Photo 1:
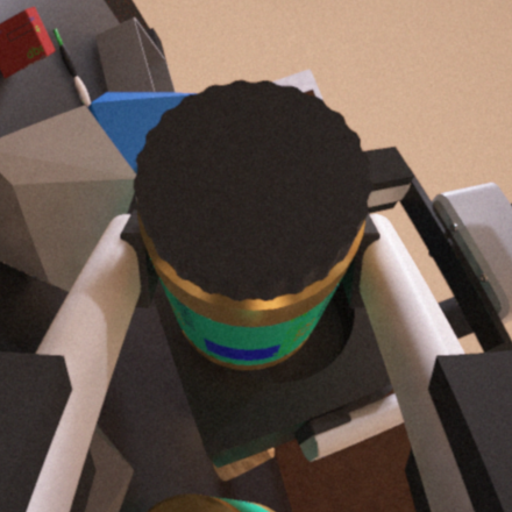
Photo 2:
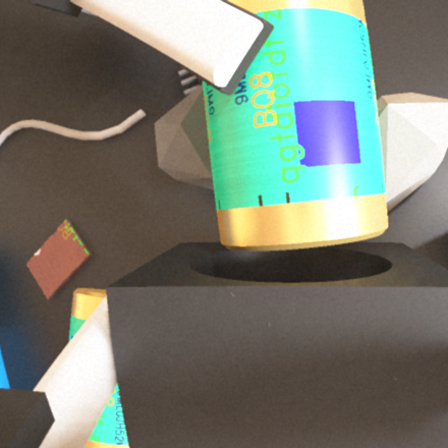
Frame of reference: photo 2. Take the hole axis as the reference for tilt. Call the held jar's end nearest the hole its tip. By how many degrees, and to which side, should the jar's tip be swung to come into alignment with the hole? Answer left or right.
6.0 degrees, left

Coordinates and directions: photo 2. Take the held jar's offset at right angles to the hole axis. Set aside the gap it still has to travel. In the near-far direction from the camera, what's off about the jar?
It's too far from the camera.

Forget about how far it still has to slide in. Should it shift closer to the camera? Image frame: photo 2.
Yes

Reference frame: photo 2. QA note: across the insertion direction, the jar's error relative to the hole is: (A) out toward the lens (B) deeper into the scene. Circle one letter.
B

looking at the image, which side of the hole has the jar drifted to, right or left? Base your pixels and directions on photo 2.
right
